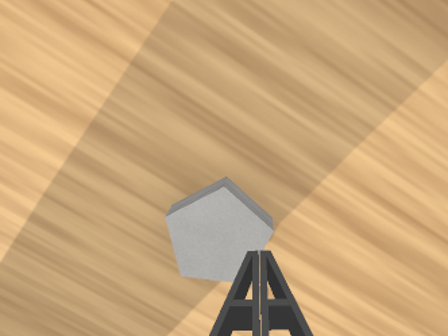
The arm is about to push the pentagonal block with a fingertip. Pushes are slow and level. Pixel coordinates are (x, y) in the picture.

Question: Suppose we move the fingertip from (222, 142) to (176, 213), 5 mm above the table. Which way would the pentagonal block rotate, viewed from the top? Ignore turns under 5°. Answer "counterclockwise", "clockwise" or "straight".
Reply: counterclockwise
